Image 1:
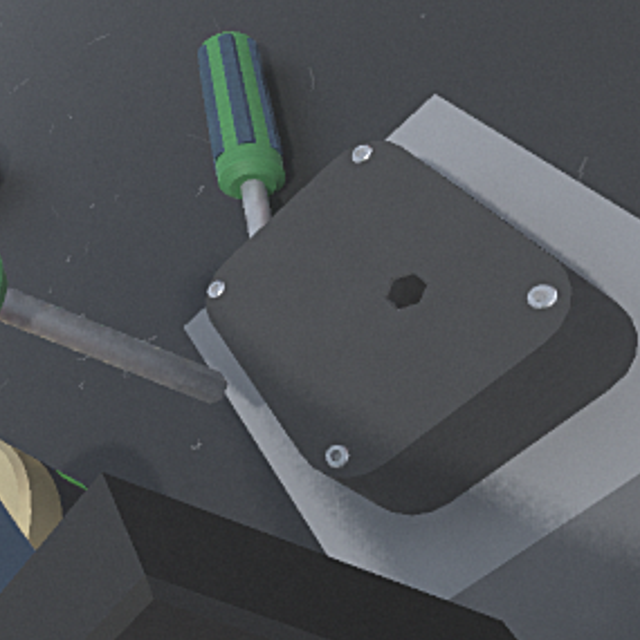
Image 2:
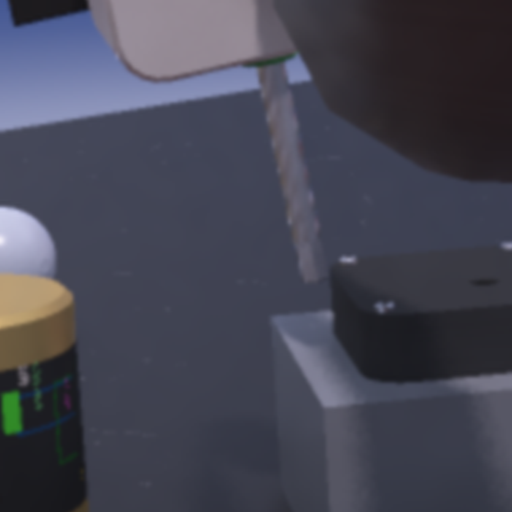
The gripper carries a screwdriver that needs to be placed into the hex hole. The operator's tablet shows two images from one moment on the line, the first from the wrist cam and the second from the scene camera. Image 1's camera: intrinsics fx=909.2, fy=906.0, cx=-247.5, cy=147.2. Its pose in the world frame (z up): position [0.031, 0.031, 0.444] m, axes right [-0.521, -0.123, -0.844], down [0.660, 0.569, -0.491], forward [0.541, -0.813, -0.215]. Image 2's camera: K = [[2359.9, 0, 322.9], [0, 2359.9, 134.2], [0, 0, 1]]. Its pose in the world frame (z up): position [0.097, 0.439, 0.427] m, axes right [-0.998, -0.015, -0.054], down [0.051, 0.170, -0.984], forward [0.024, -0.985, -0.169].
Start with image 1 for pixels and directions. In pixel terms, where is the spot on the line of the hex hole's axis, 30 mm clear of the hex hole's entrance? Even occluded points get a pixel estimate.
[284, 210]
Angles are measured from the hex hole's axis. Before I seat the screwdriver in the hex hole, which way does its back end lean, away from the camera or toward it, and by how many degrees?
Away from the camera, by 2 degrees.
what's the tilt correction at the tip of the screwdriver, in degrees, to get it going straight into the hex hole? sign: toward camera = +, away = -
-2°
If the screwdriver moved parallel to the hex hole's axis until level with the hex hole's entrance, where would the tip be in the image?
[223, 392]
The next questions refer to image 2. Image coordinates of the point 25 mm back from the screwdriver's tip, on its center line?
[294, 178]
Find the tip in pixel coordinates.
[315, 279]
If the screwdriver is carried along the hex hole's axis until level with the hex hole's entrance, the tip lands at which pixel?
[316, 287]
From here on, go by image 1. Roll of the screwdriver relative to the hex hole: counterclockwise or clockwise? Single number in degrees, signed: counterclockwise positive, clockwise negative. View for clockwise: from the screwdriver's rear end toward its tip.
1
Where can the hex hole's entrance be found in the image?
[404, 289]
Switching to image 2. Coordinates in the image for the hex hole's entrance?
[484, 281]
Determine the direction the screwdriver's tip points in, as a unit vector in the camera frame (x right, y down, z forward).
[0.20, 0.96, 0.19]
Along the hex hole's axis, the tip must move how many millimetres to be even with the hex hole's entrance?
2 mm
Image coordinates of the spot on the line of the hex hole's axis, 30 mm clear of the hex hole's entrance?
[479, 155]
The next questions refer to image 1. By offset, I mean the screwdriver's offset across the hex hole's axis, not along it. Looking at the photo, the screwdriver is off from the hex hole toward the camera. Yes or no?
No
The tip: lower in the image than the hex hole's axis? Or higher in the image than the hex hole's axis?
lower
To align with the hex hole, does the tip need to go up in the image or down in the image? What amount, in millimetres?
35 mm up
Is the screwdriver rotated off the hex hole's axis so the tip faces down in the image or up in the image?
up
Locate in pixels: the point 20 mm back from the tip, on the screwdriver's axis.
[134, 355]
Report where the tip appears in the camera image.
[216, 388]
